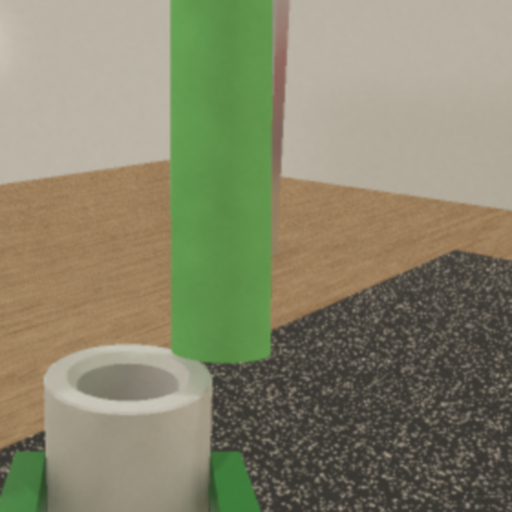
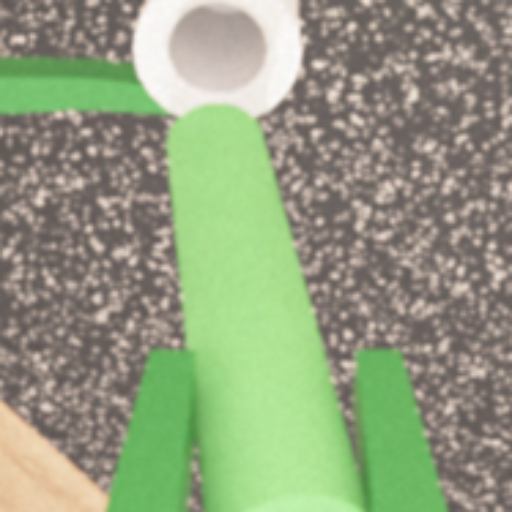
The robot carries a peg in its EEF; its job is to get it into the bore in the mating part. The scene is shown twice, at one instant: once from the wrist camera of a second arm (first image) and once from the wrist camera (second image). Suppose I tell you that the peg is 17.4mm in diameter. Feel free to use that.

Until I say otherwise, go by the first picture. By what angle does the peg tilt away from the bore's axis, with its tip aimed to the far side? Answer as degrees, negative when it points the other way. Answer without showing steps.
-8

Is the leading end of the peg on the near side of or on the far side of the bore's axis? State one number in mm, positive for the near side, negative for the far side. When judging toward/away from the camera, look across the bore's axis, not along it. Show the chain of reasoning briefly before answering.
The first picture: tip at (220, 350), bore at (127, 374)
The second picture: tip at (215, 144), bore at (216, 53)
Let g be the gap along the axis, d the offset away from the first picture's camera, and s the offset to the right in the first picture
s ≈ 16.2 mm
In the first picture it looks 4.0 mm out along the axis: 0.92 g + 0.4 d - 0.03 s = 4.0
In the second picture it looks 1.8 mm across the axis (right is positive): 1.0 d + 0.03 s = 1.8
Solving: g = 4.3 mm, d = 1.3 mm
So: -1.3
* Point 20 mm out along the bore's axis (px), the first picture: (127, 264)
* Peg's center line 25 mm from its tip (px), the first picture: (220, 208)
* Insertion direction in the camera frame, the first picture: [0.00, 0.98, 0.20]
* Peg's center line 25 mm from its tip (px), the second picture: (229, 220)
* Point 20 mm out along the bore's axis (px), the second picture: (210, 103)
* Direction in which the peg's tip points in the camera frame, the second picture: [-0.14, -0.40, 0.91]
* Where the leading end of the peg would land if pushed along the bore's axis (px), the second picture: (216, 132)
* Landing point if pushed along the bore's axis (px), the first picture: (219, 373)

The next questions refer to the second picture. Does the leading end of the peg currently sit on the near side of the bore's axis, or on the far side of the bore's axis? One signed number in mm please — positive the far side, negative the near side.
16.2

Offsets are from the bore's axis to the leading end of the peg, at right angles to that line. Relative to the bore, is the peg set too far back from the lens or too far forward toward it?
Too far back from the lens, 16.2 mm.

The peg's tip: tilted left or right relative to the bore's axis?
Left

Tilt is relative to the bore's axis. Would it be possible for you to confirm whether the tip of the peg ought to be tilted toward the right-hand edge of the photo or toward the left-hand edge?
It ought to be tilted toward the right-hand edge.
